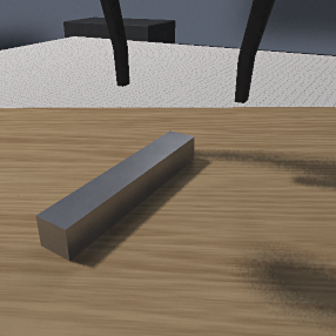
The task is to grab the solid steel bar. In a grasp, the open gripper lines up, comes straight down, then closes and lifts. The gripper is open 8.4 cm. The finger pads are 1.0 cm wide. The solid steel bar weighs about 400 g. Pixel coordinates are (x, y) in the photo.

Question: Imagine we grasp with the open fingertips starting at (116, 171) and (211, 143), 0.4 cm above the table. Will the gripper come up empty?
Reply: Yes.
